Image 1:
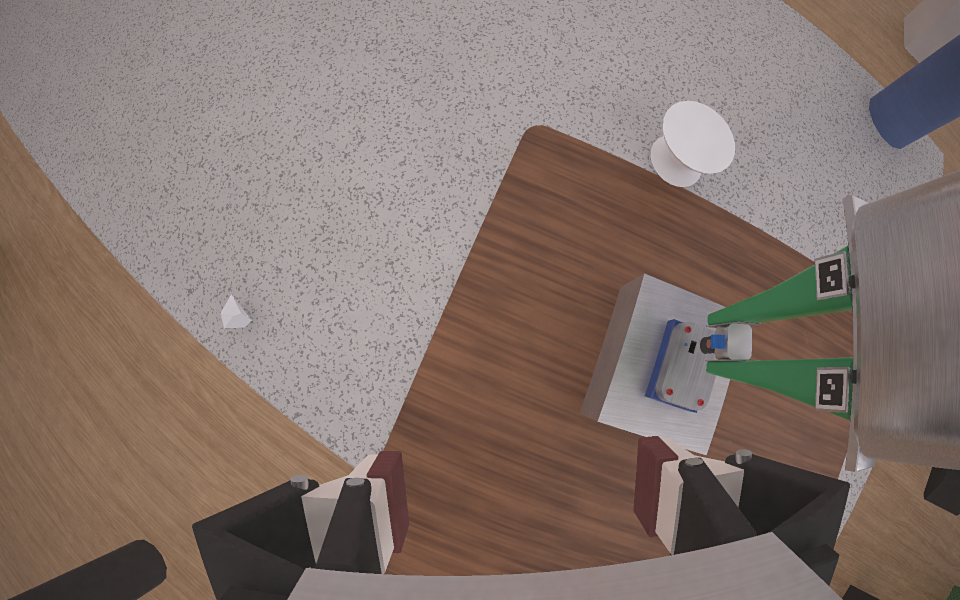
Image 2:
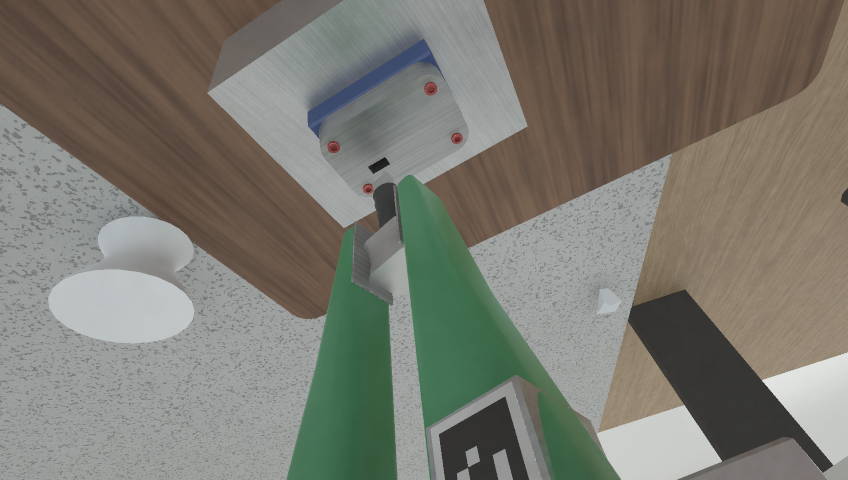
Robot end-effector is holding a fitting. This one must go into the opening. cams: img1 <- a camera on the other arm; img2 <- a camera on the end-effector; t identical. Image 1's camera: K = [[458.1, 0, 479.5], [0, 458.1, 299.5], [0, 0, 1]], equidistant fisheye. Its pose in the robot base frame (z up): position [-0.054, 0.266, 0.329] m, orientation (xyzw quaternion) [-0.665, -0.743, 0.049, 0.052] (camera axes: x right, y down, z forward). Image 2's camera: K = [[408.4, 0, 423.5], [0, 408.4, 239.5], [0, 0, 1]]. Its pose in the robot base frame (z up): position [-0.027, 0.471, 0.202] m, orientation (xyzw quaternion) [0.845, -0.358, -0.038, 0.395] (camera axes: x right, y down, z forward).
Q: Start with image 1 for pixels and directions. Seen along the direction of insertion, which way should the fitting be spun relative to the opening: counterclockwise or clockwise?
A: It should be spun clockwise.
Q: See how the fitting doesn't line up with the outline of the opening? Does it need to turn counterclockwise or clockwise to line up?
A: clockwise
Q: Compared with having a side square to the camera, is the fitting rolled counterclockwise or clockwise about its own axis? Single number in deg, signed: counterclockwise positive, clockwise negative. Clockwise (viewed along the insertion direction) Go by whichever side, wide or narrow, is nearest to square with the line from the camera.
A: -7.2
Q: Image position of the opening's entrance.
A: (692, 347)
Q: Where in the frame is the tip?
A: (699, 346)
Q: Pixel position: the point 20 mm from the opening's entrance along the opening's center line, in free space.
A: (708, 345)
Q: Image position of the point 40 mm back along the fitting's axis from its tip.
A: (735, 342)
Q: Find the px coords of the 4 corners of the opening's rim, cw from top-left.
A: (691, 340), (696, 342), (693, 354), (688, 352)
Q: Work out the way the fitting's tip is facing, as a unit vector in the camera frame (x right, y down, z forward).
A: [-0.02, 0.14, 0.99]
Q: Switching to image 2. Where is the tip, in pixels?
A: (382, 180)
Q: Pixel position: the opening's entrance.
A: (379, 165)
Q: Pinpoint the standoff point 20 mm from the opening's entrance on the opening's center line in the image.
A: (387, 198)
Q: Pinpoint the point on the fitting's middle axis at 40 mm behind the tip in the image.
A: (401, 260)
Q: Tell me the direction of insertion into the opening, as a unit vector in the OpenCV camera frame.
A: [-0.22, -0.70, 0.69]
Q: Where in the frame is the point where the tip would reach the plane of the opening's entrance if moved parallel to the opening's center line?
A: (378, 165)
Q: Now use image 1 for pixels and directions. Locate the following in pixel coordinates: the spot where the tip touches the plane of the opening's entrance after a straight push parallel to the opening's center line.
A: (692, 346)
